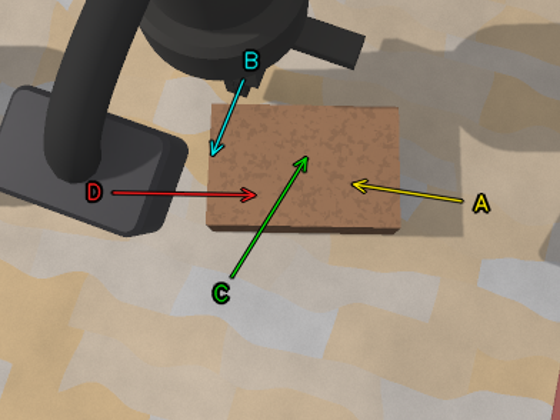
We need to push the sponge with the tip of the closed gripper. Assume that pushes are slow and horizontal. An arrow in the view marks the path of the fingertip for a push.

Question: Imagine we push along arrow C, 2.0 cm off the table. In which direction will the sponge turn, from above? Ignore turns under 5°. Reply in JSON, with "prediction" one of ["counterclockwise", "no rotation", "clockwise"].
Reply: {"prediction": "clockwise"}
